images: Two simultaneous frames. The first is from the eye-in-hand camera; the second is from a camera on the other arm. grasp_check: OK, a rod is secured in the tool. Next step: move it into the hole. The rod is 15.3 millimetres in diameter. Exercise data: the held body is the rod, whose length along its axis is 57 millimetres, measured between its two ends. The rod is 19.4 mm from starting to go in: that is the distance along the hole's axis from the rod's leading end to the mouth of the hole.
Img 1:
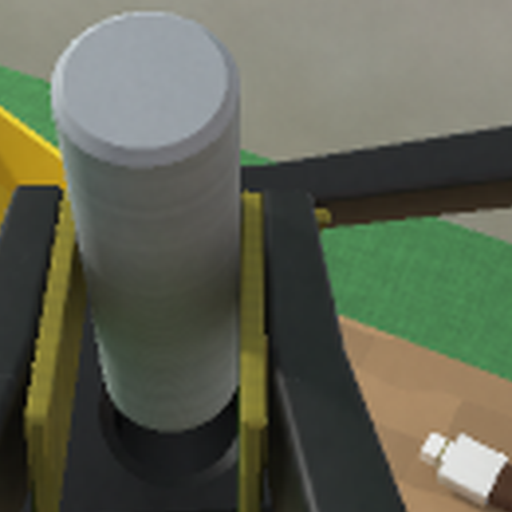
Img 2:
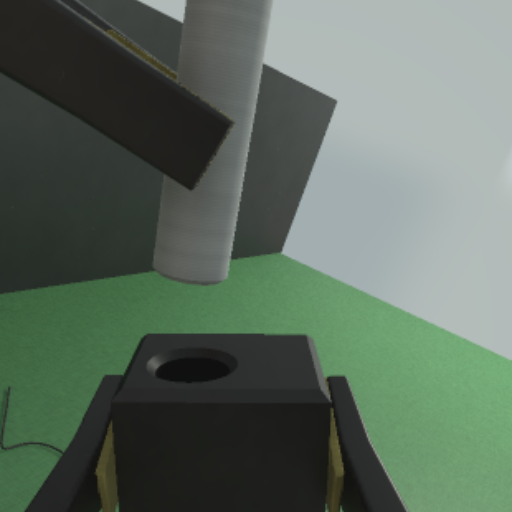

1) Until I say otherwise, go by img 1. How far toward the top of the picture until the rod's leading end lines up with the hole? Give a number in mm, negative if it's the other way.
0

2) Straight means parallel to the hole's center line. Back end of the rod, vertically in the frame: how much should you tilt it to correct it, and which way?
10°, down
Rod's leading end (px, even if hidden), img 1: [172, 370]
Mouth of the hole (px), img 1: [177, 408]
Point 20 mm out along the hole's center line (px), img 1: [174, 367]
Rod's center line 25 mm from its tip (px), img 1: [162, 265]
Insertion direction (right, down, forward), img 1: [-0.02, 0.41, 0.91]
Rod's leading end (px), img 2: [189, 275]
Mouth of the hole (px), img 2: [192, 363]
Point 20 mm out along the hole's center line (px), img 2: [189, 273]
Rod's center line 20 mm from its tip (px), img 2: [204, 176]
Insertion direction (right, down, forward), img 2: [0.00, 0.94, 0.33]
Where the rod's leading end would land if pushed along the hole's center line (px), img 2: [191, 363]
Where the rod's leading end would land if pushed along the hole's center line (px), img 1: [175, 409]
